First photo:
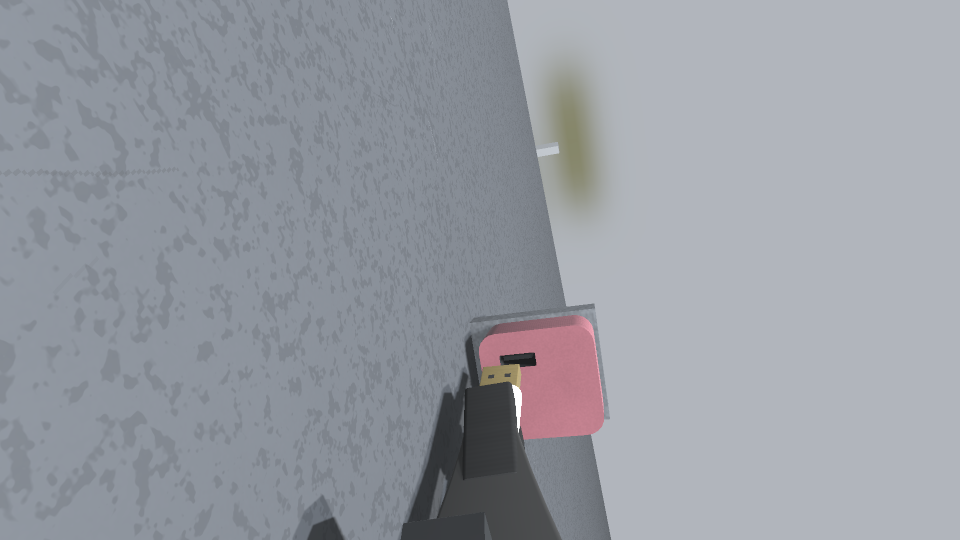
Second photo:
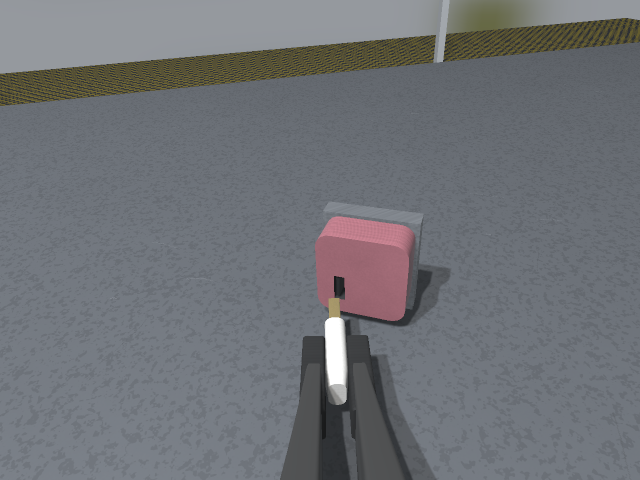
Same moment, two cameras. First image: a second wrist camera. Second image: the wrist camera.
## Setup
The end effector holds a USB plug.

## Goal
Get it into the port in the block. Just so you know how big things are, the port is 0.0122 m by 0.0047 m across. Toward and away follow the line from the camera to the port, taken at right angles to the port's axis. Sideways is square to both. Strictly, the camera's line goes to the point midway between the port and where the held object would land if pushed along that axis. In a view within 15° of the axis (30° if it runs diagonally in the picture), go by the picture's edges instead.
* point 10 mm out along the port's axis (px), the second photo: [332, 303]
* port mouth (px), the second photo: [339, 288]
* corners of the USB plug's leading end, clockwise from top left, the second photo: [328, 297], [339, 297], [339, 319], [328, 319]

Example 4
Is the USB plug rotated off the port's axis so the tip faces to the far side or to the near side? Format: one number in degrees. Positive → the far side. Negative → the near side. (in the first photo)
-16

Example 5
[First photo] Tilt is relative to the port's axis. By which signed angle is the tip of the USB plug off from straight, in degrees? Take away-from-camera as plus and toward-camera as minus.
-16°
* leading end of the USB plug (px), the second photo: [334, 308]
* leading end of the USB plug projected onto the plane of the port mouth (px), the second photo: [340, 295]

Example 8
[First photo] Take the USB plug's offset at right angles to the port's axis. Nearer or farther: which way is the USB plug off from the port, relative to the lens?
Farther
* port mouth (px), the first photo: [517, 360]
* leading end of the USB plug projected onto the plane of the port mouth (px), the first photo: [505, 362]
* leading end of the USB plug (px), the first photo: [502, 370]
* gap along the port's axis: 8.6 mm
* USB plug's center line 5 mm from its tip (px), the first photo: [500, 380]

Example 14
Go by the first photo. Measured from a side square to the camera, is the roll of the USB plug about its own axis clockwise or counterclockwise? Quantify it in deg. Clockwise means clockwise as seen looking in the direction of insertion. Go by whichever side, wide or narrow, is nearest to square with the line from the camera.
counterclockwise, 17°

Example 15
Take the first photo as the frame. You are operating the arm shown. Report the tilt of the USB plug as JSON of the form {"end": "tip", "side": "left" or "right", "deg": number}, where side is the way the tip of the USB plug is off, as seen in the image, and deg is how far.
{"end": "tip", "side": "left", "deg": 9}
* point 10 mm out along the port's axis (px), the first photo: [514, 370]
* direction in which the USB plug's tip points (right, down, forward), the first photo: [0.13, -0.47, 0.87]
